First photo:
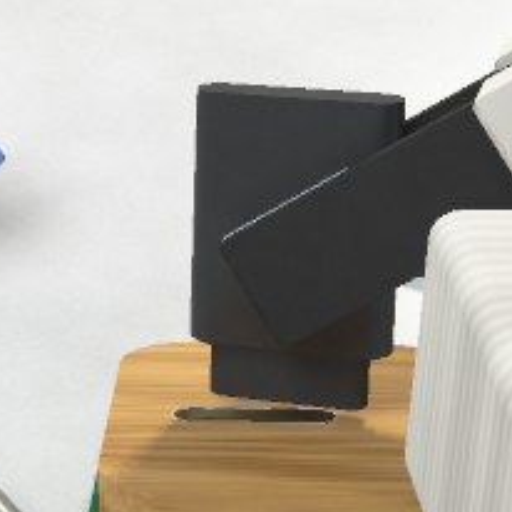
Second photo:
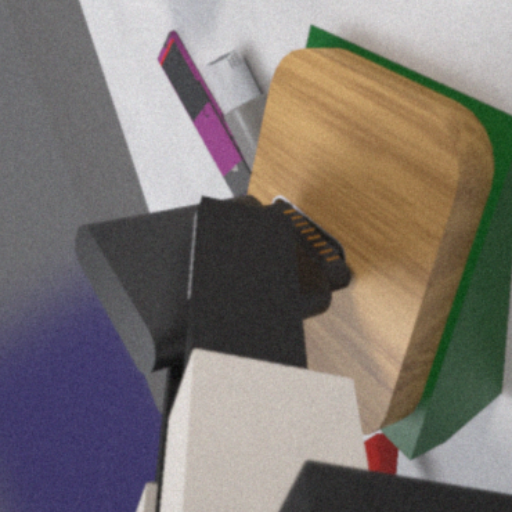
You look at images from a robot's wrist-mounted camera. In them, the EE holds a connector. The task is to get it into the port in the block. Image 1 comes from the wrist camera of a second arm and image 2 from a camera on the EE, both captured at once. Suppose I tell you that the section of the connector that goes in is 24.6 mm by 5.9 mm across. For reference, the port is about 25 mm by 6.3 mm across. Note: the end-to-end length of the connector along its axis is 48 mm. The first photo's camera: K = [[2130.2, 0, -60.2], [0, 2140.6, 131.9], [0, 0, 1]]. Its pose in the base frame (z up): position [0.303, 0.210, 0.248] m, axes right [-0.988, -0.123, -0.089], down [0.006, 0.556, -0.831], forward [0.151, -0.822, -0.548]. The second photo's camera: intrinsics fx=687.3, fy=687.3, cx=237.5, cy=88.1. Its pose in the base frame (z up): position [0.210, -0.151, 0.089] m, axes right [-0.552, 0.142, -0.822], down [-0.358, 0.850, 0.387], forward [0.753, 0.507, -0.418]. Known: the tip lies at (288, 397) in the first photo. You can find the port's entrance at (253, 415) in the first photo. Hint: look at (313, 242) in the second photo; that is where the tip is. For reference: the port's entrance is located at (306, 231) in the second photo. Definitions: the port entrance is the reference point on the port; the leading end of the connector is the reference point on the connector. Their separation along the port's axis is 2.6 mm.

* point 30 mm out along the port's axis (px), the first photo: (252, 226)
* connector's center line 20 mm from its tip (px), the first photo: (292, 272)
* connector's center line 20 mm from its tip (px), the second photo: (240, 261)
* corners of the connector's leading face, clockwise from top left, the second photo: (285, 196), (355, 272), (344, 293), (276, 216)
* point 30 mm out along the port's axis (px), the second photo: (191, 255)
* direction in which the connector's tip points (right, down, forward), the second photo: [0.79, -0.05, 0.61]
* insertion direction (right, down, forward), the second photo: [0.81, -0.03, 0.58]
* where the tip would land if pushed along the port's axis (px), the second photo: (322, 240)
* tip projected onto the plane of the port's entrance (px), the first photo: (288, 413)
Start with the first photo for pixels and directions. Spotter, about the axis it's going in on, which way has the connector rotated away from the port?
Clockwise
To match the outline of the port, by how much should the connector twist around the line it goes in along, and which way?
Anticlockwise, 11°.
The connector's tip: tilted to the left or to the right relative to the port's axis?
left
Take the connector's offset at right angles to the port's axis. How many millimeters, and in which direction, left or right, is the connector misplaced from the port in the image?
5.3 mm, right
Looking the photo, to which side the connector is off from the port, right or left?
Right
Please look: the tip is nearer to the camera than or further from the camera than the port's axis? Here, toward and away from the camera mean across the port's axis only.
further
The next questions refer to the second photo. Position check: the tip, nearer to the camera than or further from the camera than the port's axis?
nearer
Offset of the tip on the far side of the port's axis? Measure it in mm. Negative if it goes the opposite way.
-4.7
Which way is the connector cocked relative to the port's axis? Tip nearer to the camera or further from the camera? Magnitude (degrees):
2° further
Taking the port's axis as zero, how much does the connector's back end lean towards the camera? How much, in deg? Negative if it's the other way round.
2
